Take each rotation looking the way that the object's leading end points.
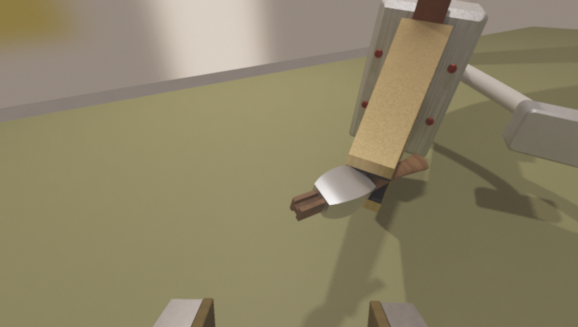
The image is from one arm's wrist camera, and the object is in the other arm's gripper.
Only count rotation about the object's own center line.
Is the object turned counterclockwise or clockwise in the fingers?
Counterclockwise
